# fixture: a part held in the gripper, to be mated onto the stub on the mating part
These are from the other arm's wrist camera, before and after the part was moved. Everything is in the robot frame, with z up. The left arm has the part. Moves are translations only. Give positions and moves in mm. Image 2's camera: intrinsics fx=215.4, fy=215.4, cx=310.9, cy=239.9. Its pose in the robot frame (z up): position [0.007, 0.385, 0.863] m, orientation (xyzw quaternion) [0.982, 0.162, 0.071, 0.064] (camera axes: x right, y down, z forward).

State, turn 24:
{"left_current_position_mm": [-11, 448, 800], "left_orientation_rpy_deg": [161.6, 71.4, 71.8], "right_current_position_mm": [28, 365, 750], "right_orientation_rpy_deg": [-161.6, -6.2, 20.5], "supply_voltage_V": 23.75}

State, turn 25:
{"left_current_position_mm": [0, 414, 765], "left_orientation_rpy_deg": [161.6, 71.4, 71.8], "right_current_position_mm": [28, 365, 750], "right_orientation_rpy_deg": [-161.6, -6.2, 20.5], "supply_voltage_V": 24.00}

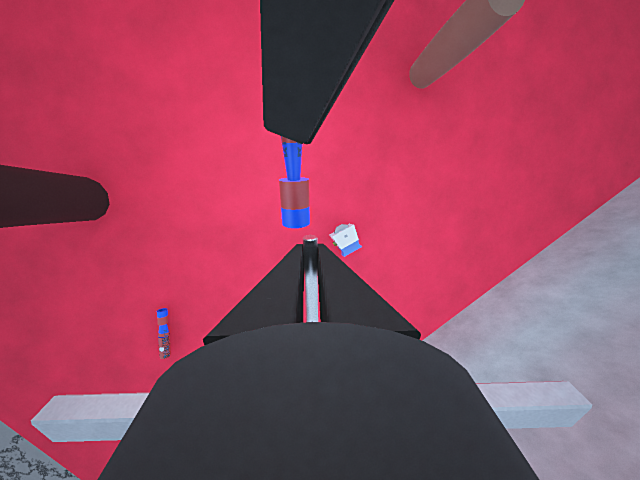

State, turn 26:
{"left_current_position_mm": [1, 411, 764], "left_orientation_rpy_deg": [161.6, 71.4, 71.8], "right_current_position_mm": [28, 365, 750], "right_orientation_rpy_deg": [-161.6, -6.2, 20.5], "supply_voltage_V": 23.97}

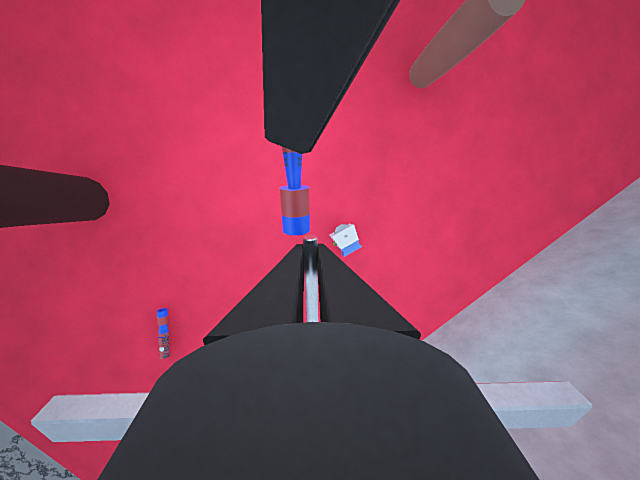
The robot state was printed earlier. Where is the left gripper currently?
[1, 411, 764]
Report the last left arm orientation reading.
[161.6, 71.4, 71.8]
